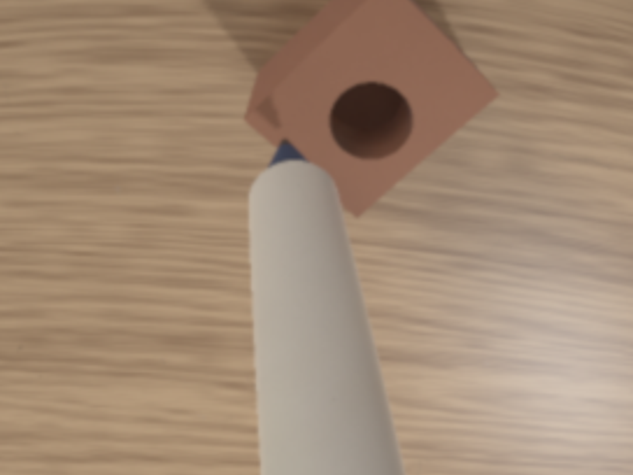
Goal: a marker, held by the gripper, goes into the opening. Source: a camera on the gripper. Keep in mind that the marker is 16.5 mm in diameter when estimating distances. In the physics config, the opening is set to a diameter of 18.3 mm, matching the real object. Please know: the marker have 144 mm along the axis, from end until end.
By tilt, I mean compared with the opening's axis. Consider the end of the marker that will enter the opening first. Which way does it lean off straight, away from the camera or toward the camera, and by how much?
Toward the camera, 5°

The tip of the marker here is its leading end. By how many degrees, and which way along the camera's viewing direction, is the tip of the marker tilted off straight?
5° toward the camera

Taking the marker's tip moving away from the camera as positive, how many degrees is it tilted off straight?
-5°

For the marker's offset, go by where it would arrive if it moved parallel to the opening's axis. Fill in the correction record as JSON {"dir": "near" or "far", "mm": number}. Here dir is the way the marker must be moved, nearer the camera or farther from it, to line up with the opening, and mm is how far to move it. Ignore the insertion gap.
{"dir": "near", "mm": 2.5}

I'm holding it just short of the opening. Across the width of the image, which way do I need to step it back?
To the right.

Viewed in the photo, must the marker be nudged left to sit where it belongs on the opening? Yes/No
No

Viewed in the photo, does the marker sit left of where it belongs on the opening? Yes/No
Yes

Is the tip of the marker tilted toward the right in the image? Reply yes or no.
no

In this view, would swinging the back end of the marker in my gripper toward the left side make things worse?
No

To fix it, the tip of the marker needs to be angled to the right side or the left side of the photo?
It needs to be angled to the right side.
